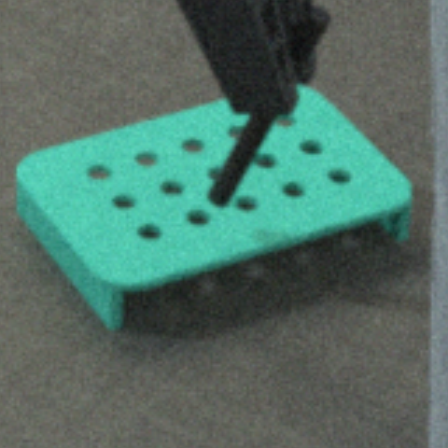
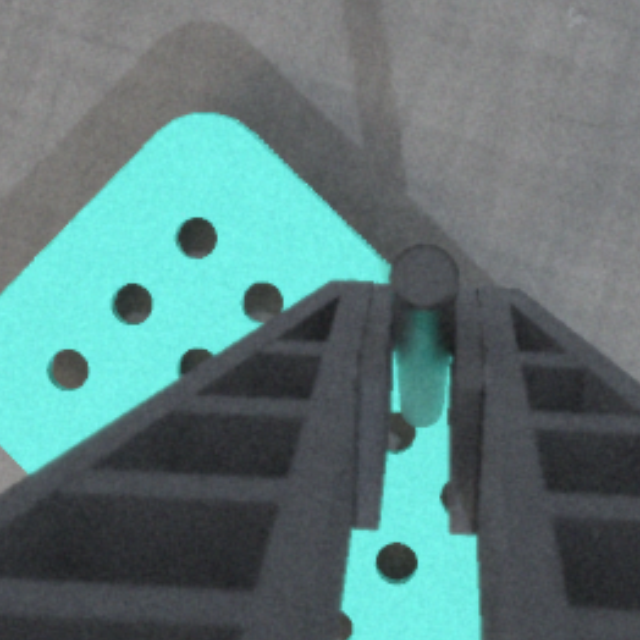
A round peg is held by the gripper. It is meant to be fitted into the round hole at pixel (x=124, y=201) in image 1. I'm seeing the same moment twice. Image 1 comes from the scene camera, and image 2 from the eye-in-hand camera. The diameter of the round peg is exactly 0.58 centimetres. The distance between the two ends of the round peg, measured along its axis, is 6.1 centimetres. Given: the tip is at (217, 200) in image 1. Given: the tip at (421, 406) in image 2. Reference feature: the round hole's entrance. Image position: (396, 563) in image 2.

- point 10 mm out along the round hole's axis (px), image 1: (125, 167)
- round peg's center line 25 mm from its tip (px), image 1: (257, 126)
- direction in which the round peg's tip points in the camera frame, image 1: [-0.32, 0.75, 0.58]
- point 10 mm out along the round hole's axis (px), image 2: (394, 588)
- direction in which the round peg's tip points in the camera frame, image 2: [0.01, 0.34, 0.94]
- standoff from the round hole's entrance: 9 mm
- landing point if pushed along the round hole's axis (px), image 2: (422, 394)
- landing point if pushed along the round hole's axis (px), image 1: (215, 231)
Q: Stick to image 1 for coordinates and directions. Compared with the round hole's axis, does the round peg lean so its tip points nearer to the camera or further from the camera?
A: further
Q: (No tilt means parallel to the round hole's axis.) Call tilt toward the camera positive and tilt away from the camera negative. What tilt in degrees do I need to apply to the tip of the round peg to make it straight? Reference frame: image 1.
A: +7°
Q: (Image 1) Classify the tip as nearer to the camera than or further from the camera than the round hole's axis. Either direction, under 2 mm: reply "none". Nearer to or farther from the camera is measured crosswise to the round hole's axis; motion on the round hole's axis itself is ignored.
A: nearer
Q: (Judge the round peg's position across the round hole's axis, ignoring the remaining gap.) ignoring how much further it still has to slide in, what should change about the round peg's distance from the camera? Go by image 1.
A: make it farther
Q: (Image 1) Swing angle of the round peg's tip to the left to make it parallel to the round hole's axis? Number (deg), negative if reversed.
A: -20
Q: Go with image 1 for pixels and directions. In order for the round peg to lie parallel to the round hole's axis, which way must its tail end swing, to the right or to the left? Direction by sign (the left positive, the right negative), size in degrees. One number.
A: 20
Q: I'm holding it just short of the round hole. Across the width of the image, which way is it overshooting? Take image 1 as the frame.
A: To the right.
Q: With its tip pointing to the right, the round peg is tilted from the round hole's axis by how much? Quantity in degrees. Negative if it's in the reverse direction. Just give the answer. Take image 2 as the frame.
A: -1
